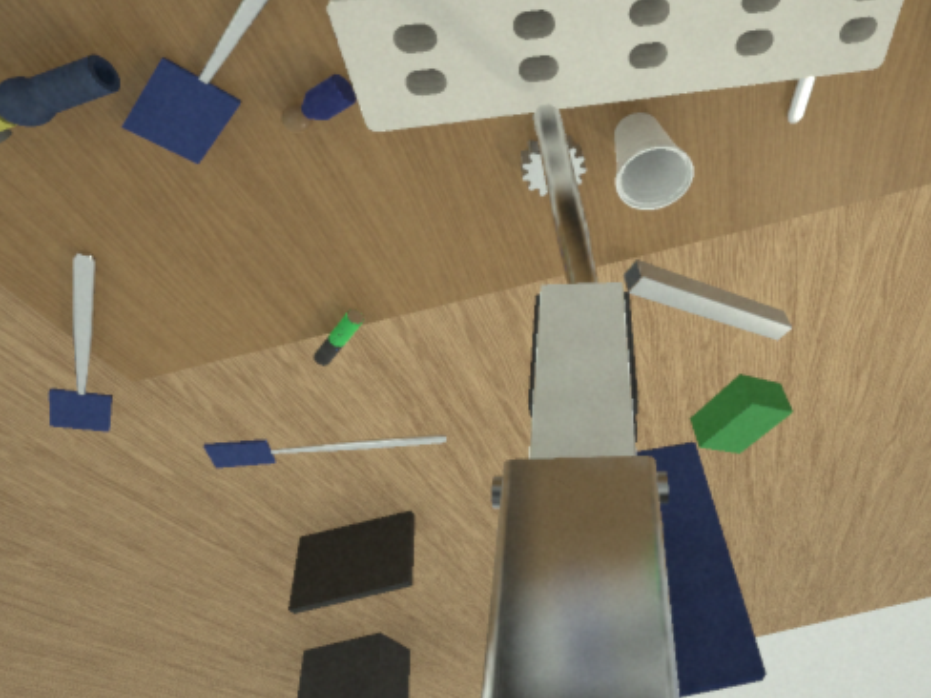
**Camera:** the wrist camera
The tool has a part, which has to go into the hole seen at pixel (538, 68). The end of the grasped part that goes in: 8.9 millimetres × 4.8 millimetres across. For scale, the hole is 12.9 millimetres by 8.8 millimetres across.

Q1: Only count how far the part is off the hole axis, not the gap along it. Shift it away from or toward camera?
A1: Toward

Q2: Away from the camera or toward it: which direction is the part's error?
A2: Away from the camera.

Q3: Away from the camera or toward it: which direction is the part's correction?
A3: Toward the camera.

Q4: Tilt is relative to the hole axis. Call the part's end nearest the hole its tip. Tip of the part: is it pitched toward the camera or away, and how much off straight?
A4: Toward, 2.4°

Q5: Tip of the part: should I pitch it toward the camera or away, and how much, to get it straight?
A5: Away, 2.4°
